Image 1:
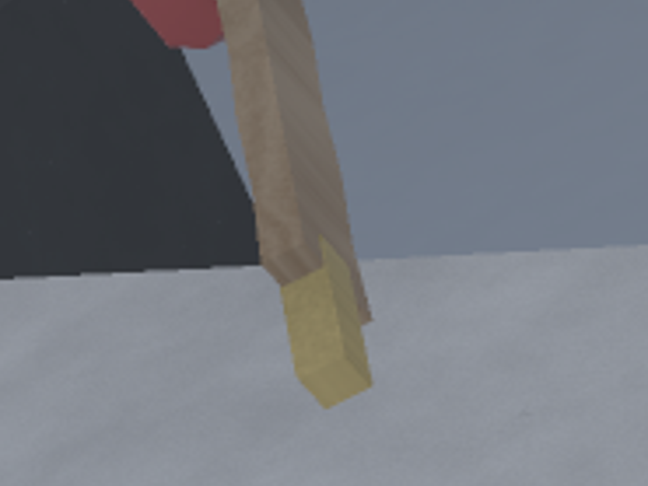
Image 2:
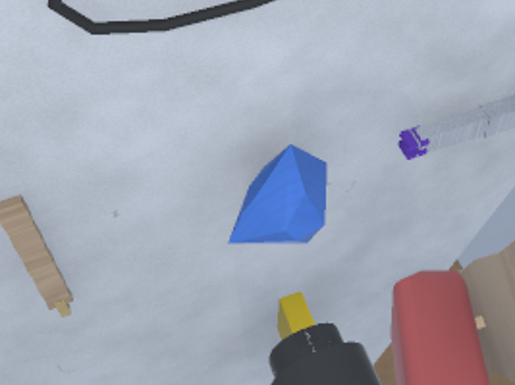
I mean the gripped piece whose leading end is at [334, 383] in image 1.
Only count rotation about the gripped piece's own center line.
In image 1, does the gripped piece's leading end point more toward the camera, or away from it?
Toward
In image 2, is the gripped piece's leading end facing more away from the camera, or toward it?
Away
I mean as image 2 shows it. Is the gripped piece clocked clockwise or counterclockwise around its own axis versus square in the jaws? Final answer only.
Counterclockwise
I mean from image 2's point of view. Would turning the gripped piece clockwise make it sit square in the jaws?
Yes
